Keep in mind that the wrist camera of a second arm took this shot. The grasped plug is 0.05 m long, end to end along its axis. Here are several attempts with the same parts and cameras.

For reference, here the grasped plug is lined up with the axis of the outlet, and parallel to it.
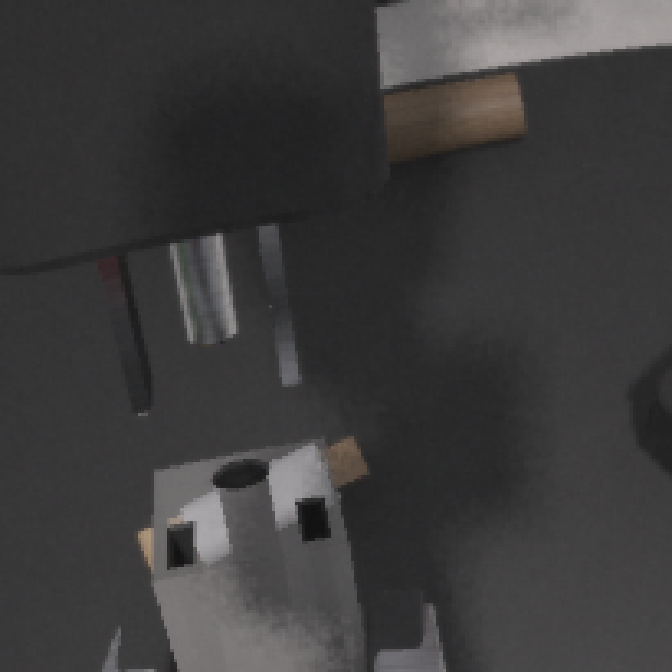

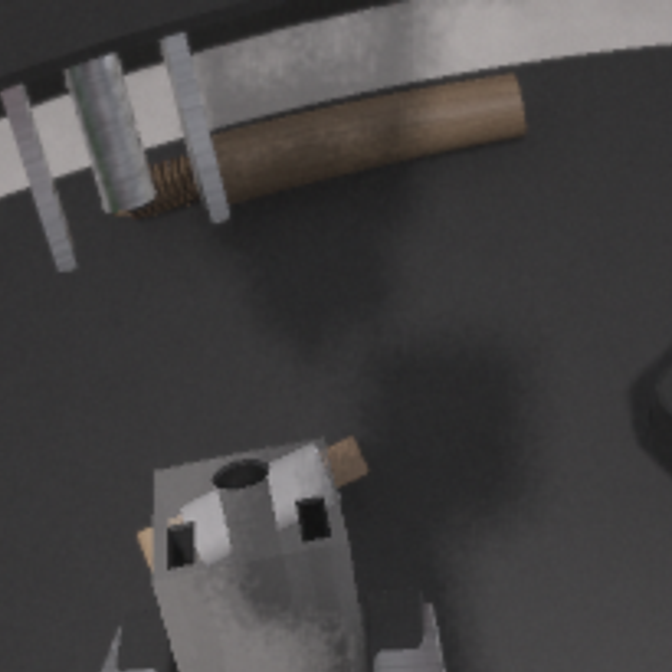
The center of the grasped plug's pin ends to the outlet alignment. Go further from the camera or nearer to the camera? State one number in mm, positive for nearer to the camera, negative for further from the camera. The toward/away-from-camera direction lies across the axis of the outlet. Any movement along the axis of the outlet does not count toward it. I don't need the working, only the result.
2.1
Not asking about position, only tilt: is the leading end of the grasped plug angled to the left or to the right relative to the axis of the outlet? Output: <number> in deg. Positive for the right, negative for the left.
5
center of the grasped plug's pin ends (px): (137, 222)

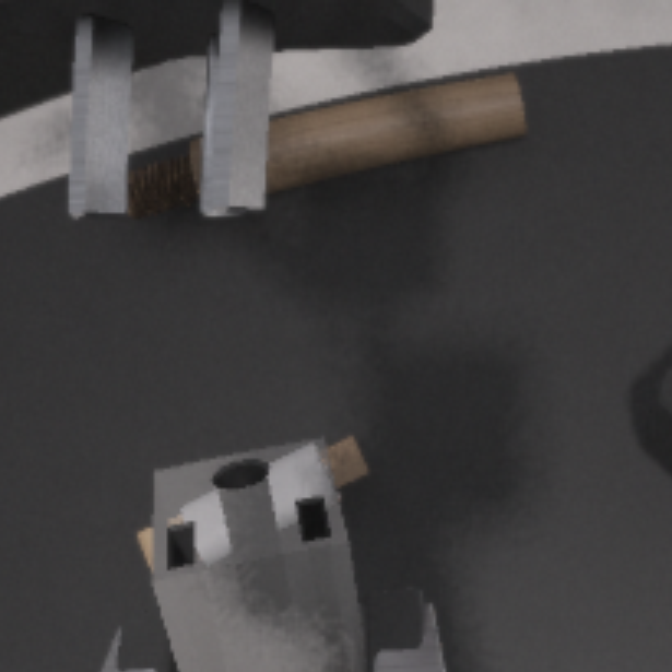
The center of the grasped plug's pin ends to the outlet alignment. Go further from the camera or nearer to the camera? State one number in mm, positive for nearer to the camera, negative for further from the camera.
-1.6
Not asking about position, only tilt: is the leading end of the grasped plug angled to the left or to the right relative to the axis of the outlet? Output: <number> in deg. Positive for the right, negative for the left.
-12
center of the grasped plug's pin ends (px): (195, 215)

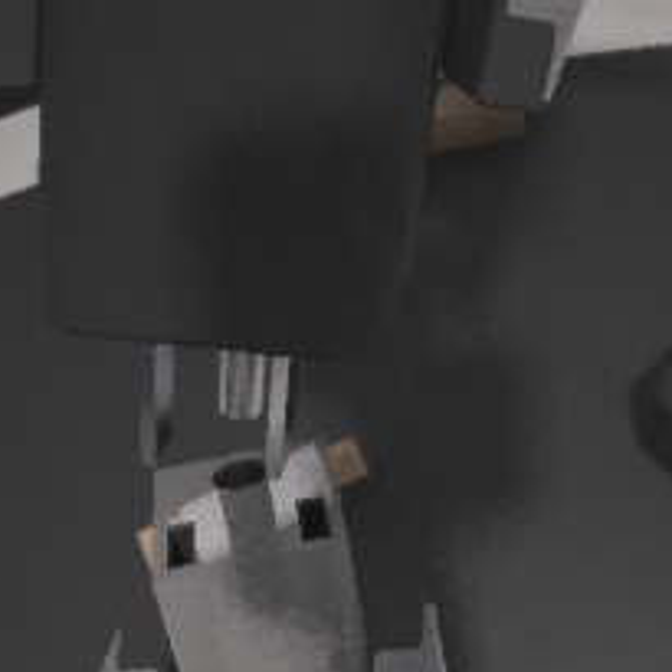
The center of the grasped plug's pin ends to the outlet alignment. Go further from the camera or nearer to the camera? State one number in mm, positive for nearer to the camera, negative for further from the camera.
11.1
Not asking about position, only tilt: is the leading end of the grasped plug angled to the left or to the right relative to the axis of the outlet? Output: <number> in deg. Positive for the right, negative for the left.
-12
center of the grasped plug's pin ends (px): (228, 436)

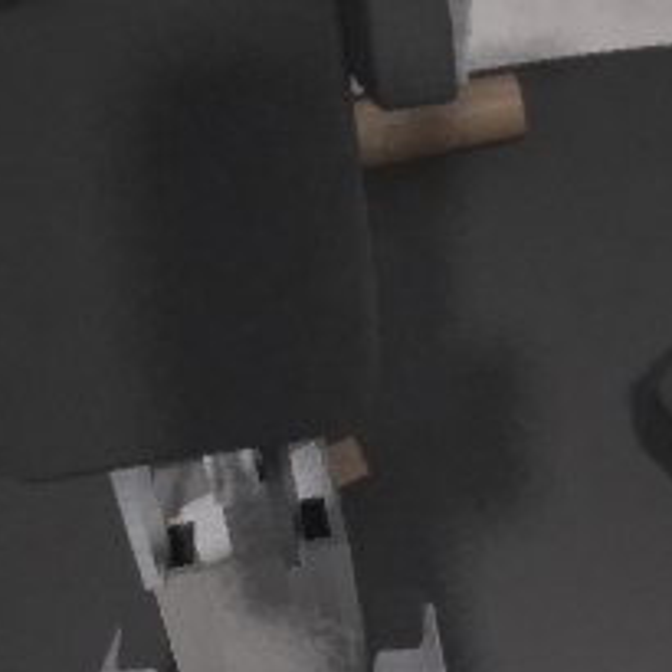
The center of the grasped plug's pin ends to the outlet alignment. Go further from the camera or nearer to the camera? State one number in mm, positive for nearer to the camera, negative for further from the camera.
-4.8
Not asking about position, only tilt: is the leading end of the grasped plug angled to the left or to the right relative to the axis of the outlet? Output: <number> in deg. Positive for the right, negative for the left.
1
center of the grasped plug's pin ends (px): (232, 530)

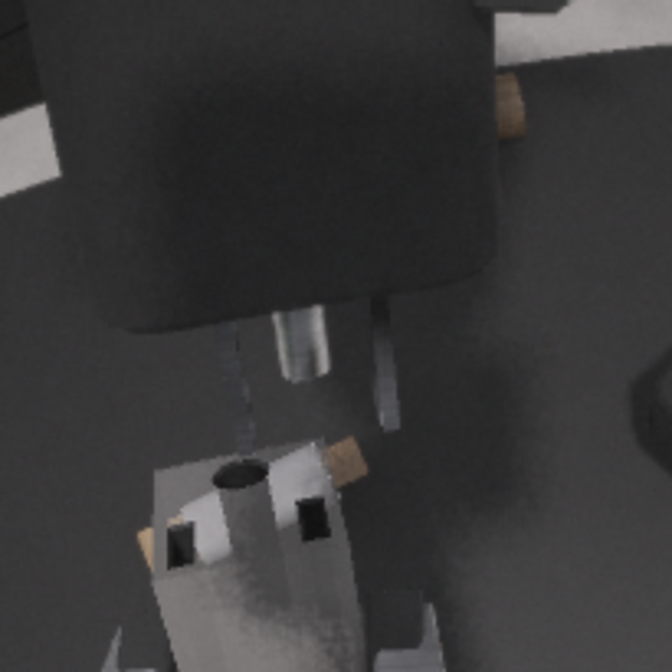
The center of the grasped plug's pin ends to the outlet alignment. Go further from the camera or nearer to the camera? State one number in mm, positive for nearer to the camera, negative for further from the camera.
0.1
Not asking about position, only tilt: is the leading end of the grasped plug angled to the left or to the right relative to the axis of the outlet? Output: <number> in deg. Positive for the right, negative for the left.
0
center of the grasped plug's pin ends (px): (311, 401)

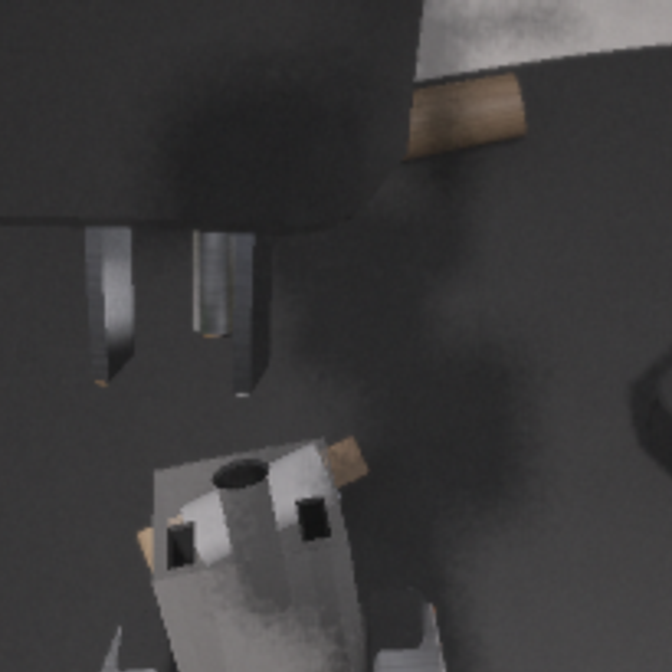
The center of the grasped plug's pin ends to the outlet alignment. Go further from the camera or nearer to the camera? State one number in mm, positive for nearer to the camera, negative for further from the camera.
1.4
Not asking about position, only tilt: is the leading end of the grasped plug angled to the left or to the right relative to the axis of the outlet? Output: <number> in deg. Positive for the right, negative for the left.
-10
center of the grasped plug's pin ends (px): (199, 354)

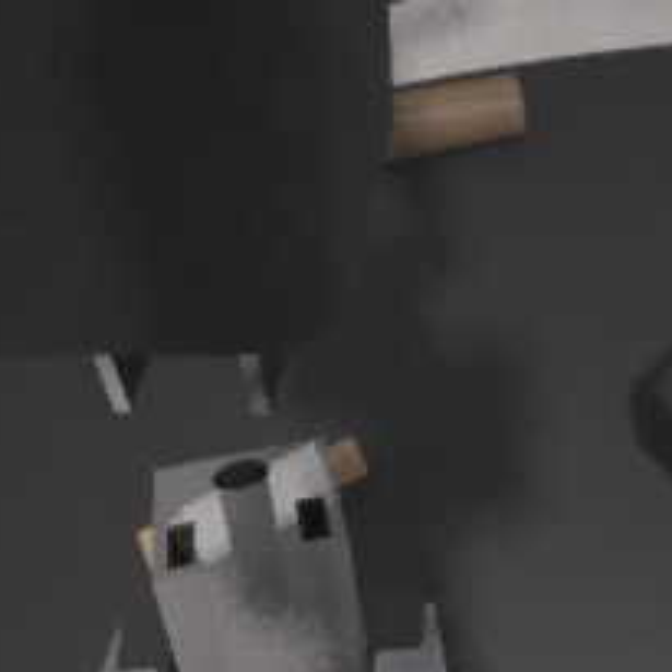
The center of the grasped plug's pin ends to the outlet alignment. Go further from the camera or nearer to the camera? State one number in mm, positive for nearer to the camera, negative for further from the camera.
1.8
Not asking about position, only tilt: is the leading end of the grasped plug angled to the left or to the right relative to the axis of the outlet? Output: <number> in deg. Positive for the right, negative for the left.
3
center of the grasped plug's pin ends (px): (212, 345)
